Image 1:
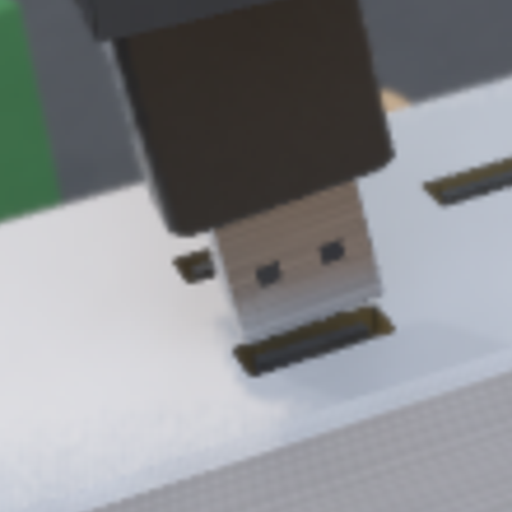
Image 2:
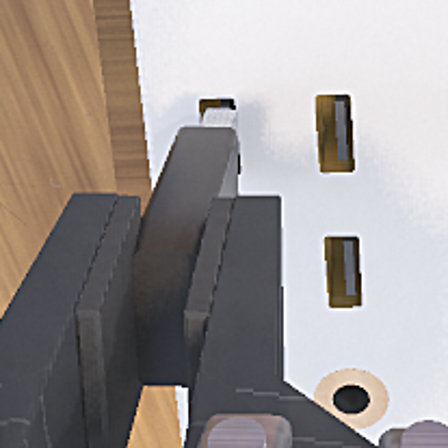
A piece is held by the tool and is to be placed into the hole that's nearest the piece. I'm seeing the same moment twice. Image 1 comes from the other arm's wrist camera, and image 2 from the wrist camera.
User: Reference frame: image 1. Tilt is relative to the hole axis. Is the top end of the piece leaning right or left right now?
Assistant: Left
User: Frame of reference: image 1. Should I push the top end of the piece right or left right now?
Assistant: Right
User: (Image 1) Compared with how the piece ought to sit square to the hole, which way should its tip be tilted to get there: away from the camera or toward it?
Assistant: Toward it
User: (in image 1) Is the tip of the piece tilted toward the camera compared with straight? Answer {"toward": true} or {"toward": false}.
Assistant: {"toward": false}
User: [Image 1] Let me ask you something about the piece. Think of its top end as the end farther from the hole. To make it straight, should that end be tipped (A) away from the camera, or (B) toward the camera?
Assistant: A
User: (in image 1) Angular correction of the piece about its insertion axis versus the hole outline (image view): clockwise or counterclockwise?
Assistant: counterclockwise
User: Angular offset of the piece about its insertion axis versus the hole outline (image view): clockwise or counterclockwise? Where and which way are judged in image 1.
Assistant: clockwise
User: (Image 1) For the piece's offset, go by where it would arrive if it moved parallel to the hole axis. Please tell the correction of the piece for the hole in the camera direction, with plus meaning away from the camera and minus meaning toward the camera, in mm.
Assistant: -0.7 mm
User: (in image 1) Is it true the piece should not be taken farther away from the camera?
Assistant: Yes
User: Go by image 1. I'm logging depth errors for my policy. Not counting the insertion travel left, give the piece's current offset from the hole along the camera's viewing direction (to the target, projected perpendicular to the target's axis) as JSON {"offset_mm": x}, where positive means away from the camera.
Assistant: {"offset_mm": 0.7}
